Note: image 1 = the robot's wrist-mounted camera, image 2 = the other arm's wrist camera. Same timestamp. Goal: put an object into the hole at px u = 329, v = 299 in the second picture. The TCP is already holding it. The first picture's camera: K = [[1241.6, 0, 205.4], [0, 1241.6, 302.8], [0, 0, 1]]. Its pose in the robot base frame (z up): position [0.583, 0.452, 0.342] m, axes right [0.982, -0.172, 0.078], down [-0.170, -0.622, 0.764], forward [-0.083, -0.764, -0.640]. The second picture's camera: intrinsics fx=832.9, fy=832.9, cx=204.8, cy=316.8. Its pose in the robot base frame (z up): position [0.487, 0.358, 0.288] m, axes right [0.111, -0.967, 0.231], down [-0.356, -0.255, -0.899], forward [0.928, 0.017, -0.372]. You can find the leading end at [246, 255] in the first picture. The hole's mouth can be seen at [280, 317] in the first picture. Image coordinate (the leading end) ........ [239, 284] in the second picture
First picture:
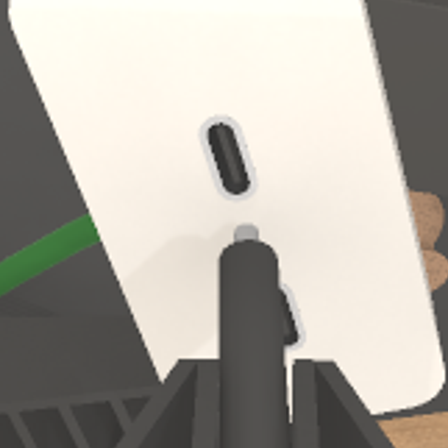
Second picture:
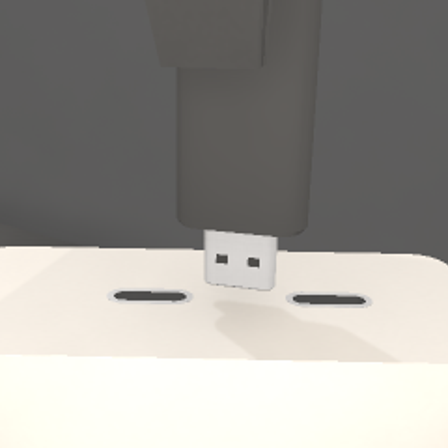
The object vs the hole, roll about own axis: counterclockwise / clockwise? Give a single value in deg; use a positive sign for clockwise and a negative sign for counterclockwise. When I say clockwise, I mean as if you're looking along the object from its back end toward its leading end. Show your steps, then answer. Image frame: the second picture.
Across its leading end, its midline runs from [205, 280] to [274, 288]
Matched to the hole, that would run from [203, 283] to [275, 285]
So it's rolled about 15° clockwise
=> 15
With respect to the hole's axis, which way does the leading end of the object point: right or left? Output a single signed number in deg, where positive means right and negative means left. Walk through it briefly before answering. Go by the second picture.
Leading end at [239, 284]
20 mm back along its center line: [245, 107]
If it were straight, that would be at [245, 108]
The difference has a component of 0.9 px left
At about 9.53 px/mm, that's 0.9 / 9.53 = 0.1 mm
Its back end leans asin(0.1 / 20) = 0° that way
=> 0
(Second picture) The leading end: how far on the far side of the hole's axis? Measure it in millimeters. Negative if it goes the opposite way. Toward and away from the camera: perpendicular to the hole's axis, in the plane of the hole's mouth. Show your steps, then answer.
The second picture: leading end at [239, 284], hole at [329, 299]
The first picture: leading end at [246, 255], hole at [280, 317]
Let g be the gap along the axis, d the offset away from the second picture's camera, and s the offset to the right in the second picture
s ≈ -10.4 mm
In the second picture it looks 0.9 mm out along the axis: 0.92 g + 0.4 d + 0.02 s = 0.9
In the first picture it looks -3.3 mm across the axis (right is positive): 0.99 d + 0.13 s = -3.3
Solving: g = 2.1 mm, d = -2.0 mm
=> -2.0
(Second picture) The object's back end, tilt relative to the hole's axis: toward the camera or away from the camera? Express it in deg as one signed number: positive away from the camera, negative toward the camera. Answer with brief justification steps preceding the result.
If it were straight, the object would be seen about 67° from end-on
It's seen about 69° from end-on
Its back end leans 69 - 67 = 2° away from the camera, so its leading end points toward the camera
=> 2
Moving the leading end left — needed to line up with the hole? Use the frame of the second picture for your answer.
No
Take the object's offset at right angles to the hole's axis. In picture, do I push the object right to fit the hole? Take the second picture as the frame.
Yes
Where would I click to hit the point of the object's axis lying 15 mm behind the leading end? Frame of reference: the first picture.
[250, 350]
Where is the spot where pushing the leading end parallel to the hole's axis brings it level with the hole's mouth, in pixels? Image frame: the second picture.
[238, 301]
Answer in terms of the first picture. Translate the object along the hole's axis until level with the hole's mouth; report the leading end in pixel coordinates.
[246, 243]
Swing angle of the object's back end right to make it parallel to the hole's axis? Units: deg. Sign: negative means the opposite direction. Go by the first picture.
-1
